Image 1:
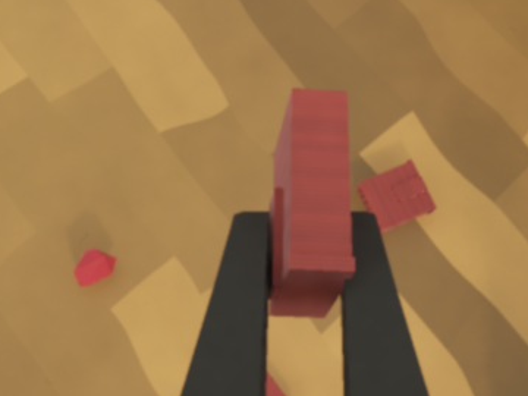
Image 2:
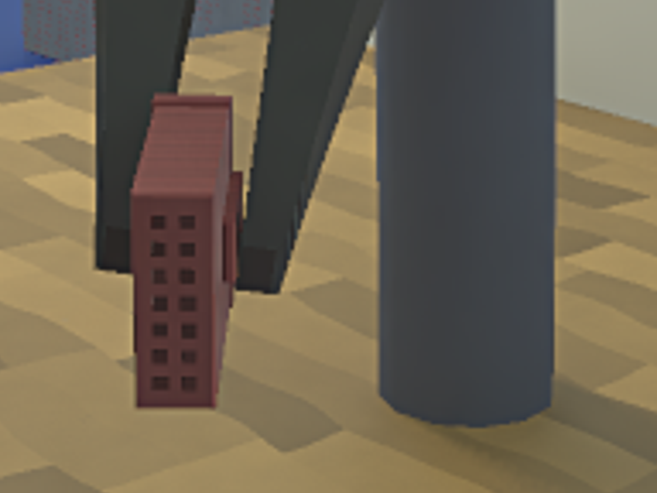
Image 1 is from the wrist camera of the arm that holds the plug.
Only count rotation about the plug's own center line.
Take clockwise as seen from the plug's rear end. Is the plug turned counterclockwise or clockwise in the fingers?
clockwise
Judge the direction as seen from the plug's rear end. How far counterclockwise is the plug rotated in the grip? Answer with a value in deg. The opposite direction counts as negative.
-8
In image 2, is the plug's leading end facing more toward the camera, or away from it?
toward
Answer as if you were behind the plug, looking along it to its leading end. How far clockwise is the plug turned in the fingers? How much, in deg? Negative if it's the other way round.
8
